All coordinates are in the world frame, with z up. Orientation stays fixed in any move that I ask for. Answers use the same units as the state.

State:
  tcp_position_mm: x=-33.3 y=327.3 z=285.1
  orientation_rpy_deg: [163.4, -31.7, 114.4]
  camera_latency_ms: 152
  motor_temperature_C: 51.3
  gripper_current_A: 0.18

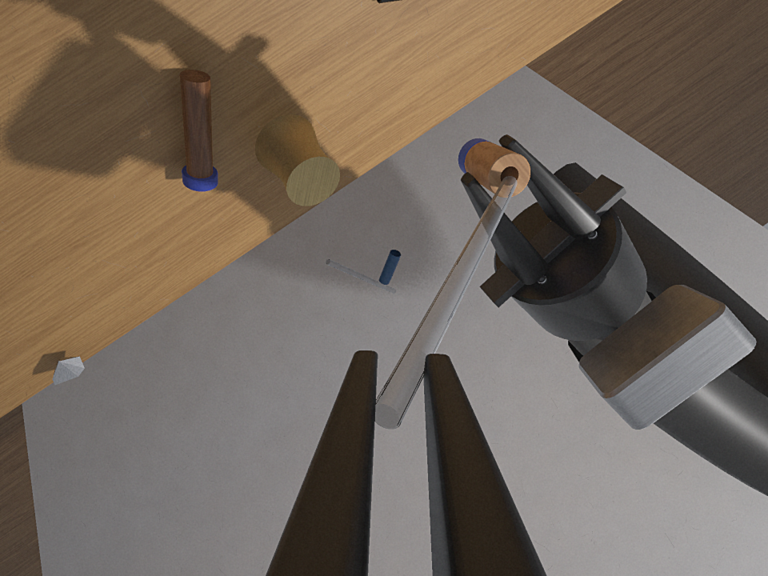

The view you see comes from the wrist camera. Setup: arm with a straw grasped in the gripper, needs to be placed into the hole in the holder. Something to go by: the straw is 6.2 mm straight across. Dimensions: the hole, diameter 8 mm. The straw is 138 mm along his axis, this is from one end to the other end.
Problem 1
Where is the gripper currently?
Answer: x=-33.3 y=327.3 z=285.1
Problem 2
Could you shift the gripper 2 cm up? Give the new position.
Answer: x=-33.3 y=327.3 z=305.1
